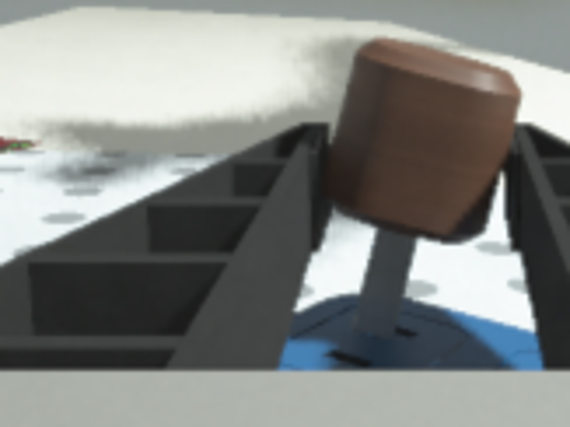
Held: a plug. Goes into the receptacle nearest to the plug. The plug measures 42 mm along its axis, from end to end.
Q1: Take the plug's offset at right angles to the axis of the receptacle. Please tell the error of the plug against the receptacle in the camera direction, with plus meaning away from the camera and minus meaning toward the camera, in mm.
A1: +6 mm
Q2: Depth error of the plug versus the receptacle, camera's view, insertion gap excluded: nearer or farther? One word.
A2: farther
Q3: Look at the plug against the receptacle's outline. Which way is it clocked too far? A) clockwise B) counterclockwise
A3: B
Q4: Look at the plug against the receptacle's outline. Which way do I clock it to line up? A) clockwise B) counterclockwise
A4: A
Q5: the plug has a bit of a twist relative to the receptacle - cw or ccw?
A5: ccw
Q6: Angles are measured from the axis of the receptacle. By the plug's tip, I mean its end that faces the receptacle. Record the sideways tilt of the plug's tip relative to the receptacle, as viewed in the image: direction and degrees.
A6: Left, 11°
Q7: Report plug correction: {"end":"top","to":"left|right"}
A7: {"end":"top","to":"left"}
